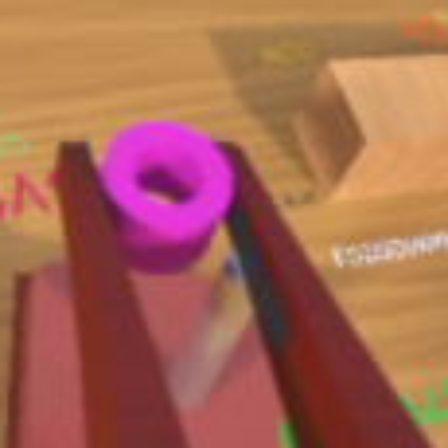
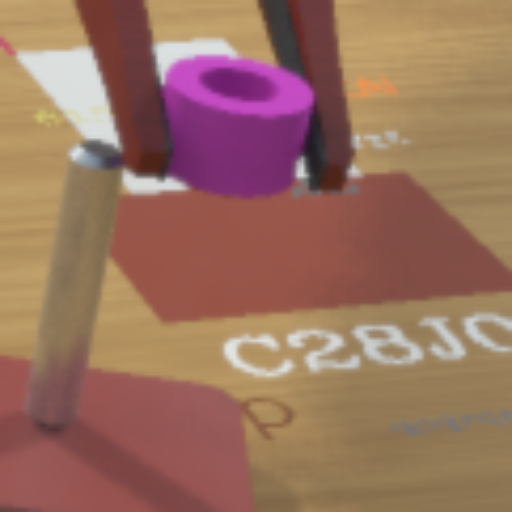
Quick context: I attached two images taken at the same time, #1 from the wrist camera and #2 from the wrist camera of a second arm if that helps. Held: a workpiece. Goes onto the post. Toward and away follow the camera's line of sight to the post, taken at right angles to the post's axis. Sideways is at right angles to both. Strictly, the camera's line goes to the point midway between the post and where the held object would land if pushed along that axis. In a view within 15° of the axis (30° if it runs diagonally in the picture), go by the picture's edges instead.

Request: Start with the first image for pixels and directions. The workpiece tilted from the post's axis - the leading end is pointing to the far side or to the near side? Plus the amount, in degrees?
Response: 0 degrees
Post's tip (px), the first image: (250, 262)
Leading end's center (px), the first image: (150, 222)
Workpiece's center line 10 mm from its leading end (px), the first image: (167, 177)
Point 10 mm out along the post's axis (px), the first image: (271, 219)
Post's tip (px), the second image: (99, 148)
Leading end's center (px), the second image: (222, 166)
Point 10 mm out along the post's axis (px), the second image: (113, 71)
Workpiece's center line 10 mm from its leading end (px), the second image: (238, 89)
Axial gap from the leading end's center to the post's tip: 1 mm
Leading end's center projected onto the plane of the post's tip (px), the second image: (219, 177)
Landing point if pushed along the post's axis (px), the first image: (148, 228)
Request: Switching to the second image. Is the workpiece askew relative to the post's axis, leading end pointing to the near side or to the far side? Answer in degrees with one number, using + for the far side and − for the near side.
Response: 0
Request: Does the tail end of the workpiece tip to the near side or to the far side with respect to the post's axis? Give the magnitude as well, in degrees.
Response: 0 degrees
